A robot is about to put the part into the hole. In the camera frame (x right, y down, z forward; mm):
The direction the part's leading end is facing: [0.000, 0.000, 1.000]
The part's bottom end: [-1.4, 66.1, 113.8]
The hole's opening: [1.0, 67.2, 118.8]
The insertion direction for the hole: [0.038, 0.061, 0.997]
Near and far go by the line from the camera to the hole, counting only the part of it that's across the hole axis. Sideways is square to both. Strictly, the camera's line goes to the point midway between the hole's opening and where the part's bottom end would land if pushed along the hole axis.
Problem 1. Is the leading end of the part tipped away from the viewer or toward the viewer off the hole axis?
toward

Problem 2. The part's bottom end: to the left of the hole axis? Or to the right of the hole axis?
left

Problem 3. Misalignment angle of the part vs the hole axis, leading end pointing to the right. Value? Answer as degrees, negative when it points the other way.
-2

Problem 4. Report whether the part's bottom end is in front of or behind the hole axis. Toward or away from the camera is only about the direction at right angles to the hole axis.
in front
